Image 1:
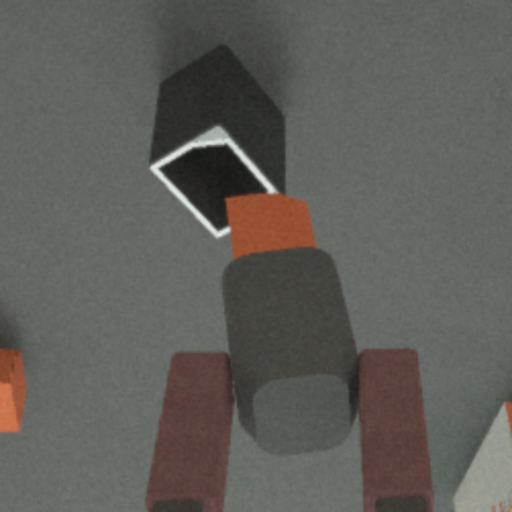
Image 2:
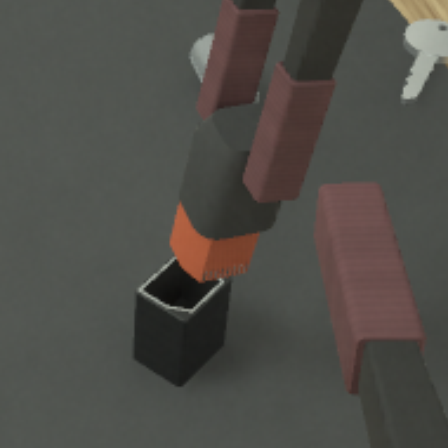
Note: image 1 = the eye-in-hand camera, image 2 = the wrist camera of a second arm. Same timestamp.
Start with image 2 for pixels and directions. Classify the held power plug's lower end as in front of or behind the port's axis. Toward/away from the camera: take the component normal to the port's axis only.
in front
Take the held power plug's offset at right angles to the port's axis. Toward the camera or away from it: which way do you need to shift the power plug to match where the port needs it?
Away
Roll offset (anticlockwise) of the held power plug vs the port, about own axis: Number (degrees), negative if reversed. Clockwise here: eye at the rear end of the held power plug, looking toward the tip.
-31
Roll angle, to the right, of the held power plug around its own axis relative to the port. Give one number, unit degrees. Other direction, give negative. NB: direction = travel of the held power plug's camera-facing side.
-31
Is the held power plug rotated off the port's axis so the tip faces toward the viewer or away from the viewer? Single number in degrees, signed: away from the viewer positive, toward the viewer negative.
4
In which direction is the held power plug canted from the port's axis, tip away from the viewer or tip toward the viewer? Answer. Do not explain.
away
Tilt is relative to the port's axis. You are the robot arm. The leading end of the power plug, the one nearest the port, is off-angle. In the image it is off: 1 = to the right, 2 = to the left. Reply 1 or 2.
2
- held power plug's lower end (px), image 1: [270, 235]
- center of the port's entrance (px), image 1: [218, 184]
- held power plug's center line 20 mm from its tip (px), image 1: [283, 310]
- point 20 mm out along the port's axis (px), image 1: [213, 257]
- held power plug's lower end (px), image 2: [212, 257]
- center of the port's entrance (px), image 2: [184, 283]
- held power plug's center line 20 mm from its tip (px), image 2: [228, 201]
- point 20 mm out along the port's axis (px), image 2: [189, 226]
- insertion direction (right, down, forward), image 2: [-0.03, 0.73, 0.68]
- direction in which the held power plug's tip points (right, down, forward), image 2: [-0.14, 0.67, 0.73]
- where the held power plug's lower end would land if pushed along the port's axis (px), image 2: [207, 307]
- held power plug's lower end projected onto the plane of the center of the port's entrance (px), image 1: [270, 171]
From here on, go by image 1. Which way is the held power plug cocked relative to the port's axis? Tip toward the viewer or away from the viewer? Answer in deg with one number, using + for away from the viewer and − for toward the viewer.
5
